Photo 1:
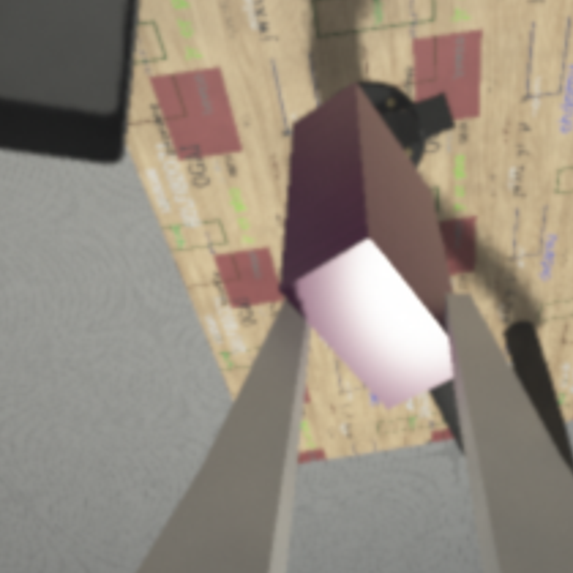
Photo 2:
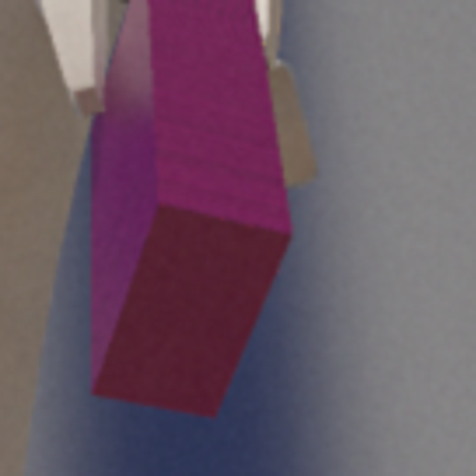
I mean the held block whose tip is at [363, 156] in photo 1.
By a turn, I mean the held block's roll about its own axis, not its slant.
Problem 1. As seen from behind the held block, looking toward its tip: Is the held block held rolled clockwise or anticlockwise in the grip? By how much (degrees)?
Anticlockwise, 32°

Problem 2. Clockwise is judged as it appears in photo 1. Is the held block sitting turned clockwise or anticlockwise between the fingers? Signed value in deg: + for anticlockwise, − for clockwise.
+32

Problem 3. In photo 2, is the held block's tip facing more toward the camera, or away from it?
Toward

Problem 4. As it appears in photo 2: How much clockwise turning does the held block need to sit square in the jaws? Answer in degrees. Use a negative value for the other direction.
-32

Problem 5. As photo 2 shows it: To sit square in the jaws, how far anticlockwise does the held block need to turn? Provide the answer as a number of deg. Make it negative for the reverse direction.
+32
